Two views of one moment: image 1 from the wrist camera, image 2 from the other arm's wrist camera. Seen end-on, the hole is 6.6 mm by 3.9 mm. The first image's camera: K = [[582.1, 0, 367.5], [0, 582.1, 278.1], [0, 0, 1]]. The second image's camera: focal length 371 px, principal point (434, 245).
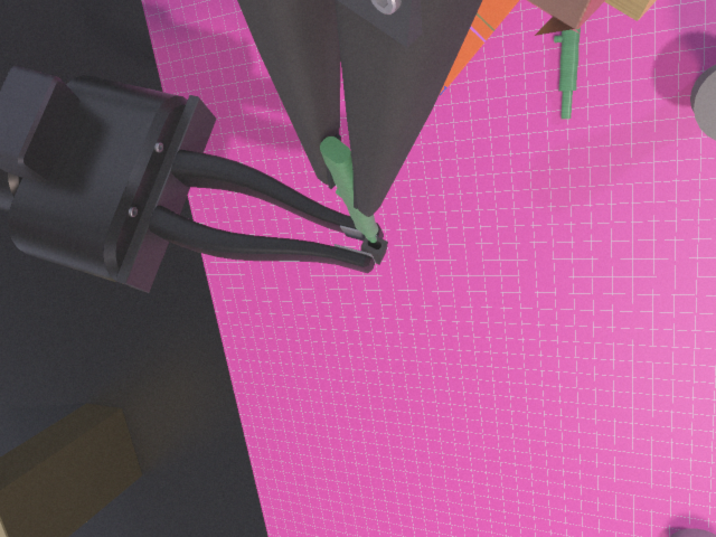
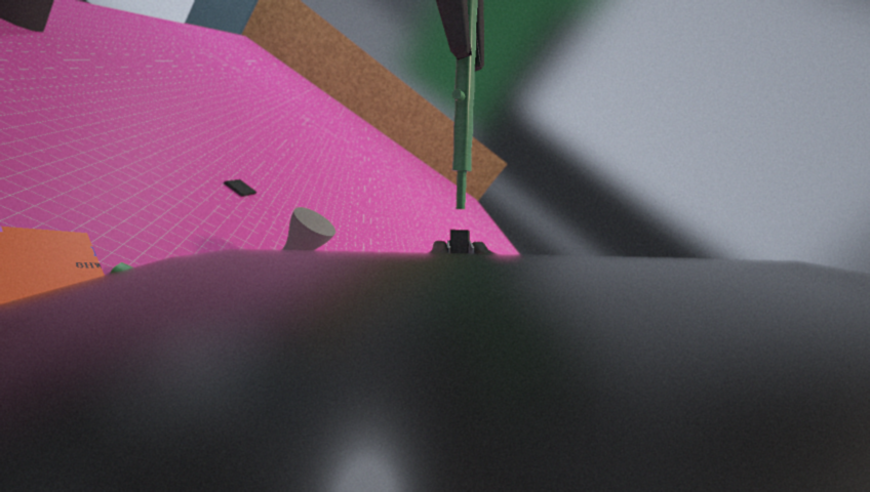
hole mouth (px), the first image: (374, 244)
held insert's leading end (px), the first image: (371, 237)
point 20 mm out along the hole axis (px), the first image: (375, 233)
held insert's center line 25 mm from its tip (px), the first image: (363, 219)
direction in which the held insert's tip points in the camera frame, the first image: [0.12, 0.21, 0.97]
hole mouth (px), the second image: (460, 230)
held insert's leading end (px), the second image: (460, 209)
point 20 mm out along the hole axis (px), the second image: (462, 183)
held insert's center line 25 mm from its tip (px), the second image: (462, 148)
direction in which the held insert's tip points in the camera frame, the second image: [-0.03, 0.99, 0.13]
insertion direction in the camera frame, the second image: [-0.05, 1.00, -0.01]
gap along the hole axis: 8.5 mm
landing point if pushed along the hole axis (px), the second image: (459, 229)
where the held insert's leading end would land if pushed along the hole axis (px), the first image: (370, 241)
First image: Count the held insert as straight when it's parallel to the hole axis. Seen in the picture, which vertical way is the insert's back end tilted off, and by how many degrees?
Up, 3°
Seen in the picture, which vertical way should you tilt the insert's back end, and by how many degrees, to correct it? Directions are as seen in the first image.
Down, 3°
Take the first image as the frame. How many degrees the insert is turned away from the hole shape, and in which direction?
14° clockwise
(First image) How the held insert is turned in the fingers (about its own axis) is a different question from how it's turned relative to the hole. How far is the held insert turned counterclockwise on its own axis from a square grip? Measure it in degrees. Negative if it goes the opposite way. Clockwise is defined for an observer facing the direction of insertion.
0
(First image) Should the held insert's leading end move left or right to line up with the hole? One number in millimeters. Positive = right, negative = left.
1.6
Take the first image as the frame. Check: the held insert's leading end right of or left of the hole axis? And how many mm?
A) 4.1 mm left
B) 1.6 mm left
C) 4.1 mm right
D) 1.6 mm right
B
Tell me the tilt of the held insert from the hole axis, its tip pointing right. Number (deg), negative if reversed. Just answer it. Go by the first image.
7
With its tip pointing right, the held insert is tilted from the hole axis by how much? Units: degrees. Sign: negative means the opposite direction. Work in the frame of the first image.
7
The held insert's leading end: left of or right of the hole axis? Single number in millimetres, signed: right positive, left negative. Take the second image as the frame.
-0.4
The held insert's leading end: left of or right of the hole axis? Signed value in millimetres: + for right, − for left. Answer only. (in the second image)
-0.4
